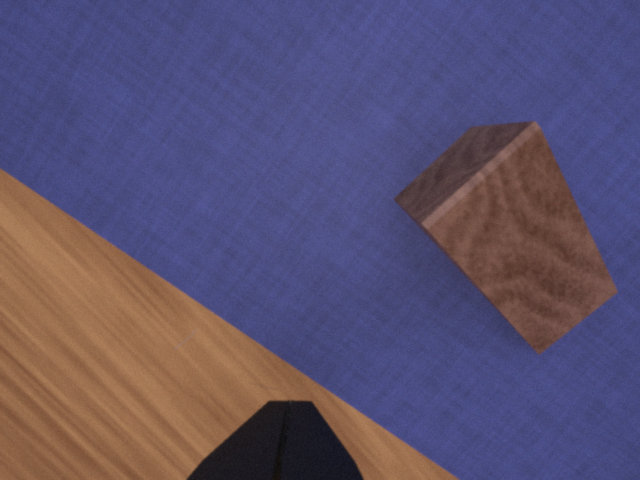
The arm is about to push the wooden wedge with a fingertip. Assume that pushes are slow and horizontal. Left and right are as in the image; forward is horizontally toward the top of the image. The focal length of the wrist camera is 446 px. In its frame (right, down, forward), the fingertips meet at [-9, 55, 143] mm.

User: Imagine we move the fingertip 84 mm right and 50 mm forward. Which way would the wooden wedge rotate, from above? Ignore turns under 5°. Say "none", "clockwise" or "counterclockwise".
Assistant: counterclockwise
